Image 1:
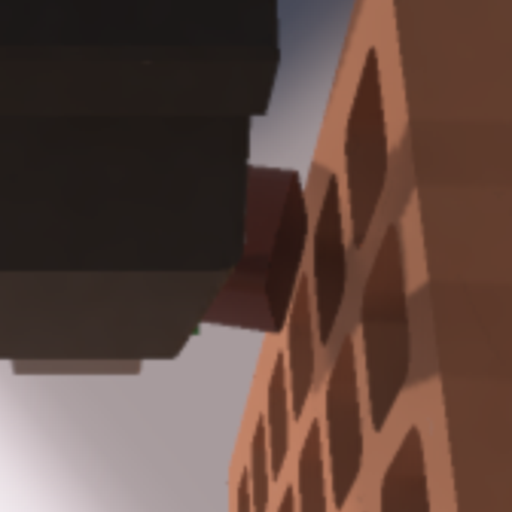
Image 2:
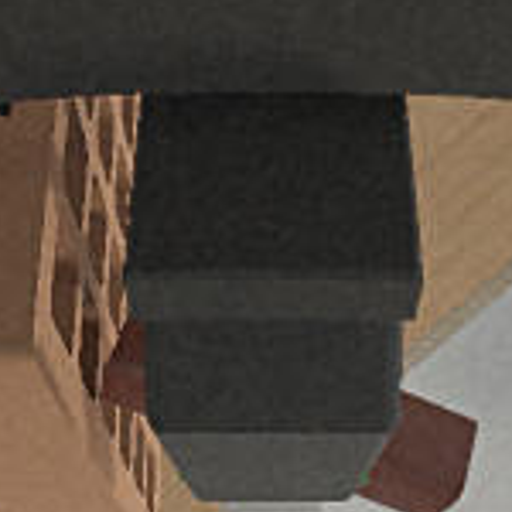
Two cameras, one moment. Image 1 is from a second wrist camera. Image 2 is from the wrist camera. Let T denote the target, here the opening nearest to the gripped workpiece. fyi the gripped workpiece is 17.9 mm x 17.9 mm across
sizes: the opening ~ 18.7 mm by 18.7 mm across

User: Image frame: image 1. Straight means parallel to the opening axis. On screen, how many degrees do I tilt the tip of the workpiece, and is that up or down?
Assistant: 8°, up

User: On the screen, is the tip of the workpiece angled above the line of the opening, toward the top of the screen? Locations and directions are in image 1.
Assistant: No

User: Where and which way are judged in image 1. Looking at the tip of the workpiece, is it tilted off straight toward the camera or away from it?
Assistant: Toward

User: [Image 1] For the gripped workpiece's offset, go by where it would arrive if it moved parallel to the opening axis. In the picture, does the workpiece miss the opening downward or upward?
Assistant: It misses upward in the picture.

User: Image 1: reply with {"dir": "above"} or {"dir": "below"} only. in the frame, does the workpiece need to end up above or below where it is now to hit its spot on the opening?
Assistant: {"dir": "below"}

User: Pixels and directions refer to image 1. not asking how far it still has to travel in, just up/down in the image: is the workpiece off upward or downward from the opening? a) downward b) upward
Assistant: b
